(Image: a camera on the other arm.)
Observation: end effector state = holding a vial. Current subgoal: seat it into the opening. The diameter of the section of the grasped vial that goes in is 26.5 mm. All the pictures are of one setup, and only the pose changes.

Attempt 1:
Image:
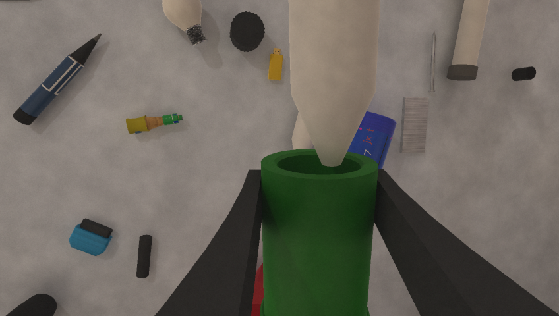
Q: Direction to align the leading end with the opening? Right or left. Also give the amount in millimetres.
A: left, 4.6 mm

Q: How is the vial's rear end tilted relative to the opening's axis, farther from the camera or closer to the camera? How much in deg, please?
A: closer, 2°

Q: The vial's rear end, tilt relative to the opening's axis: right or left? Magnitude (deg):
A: left, 1°

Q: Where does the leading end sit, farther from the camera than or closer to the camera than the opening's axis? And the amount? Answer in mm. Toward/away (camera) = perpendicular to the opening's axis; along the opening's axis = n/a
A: closer, 6.4 mm

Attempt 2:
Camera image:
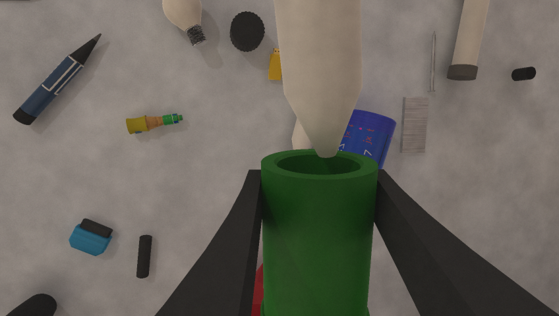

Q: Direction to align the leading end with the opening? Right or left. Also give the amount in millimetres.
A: left, 3.1 mm

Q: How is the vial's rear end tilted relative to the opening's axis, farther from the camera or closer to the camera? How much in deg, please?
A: closer, 7°

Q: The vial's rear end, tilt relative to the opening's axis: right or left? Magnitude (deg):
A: left, 6°

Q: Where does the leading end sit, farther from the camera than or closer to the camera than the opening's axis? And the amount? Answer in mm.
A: farther, 2.3 mm

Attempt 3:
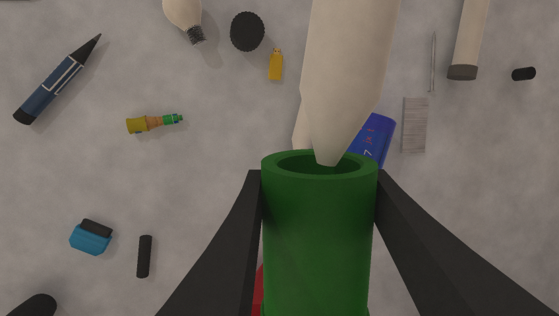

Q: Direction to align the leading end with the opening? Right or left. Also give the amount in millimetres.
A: left, 2.8 mm

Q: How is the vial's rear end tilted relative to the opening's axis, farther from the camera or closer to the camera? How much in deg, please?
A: farther, 4°

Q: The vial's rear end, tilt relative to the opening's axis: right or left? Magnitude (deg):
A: right, 8°

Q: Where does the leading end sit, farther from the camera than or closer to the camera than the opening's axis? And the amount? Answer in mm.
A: closer, 5.8 mm

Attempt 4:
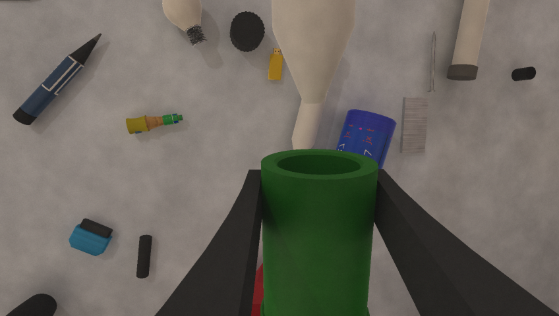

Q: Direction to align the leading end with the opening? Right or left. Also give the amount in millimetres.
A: right, 2.3 mm

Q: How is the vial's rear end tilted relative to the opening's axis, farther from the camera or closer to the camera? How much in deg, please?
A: closer, 1°

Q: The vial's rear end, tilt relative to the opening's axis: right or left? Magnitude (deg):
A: left, 1°

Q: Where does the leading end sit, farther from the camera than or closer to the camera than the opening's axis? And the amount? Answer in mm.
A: closer, 0.6 mm

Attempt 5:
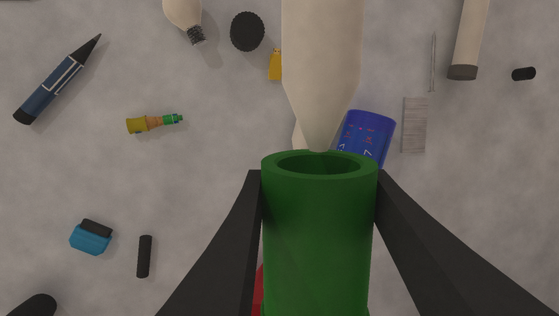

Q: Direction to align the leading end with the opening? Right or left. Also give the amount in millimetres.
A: 0.0 mm

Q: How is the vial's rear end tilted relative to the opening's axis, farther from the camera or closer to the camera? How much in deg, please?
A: 0°

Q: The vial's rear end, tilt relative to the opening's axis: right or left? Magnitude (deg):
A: 0°

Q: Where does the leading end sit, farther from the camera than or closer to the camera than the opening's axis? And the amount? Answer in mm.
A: 0.0 mm
